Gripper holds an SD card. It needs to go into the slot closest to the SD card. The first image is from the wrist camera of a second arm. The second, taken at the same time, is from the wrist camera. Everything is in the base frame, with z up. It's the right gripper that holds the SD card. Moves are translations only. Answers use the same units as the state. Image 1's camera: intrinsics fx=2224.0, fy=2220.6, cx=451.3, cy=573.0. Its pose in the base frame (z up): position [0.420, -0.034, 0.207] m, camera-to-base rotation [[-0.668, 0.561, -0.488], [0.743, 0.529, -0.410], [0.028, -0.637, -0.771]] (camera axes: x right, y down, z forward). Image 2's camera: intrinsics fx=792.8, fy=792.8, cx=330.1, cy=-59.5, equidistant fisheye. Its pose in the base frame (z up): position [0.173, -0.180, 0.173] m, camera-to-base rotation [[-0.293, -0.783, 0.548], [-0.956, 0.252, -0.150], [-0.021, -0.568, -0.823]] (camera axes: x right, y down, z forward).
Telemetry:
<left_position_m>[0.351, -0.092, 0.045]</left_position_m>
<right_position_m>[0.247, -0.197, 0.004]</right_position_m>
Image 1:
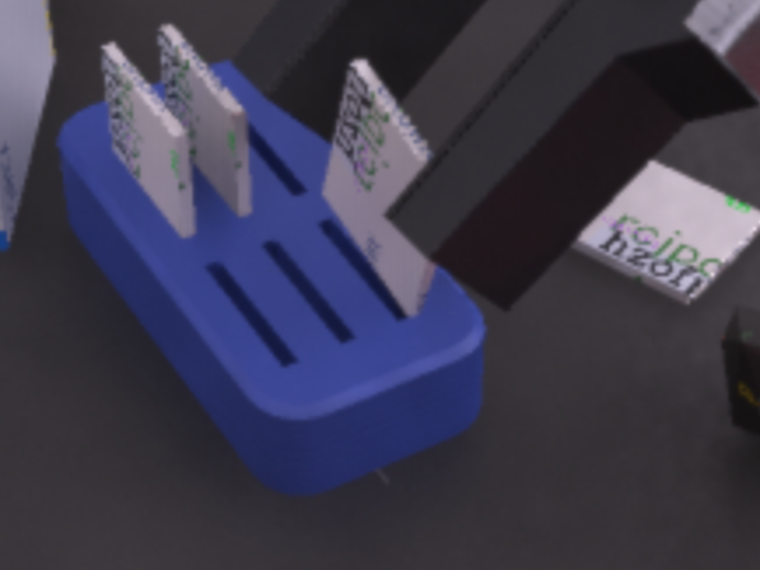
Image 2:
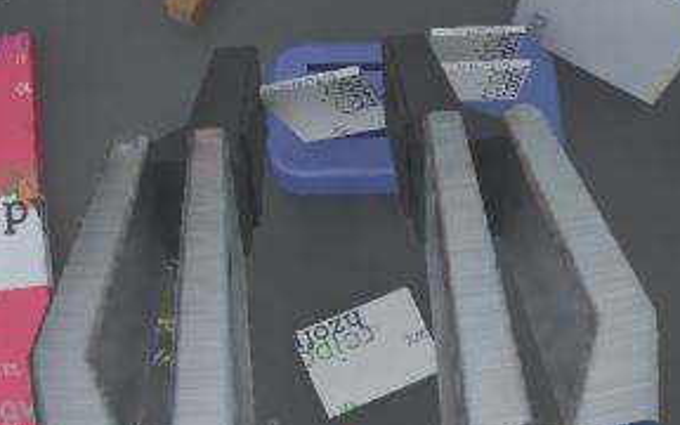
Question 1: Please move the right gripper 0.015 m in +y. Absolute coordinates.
[0.247, -0.182, 0.004]
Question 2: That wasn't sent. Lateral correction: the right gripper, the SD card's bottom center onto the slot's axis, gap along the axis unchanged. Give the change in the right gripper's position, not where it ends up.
[0.000, -0.001, 0.000]
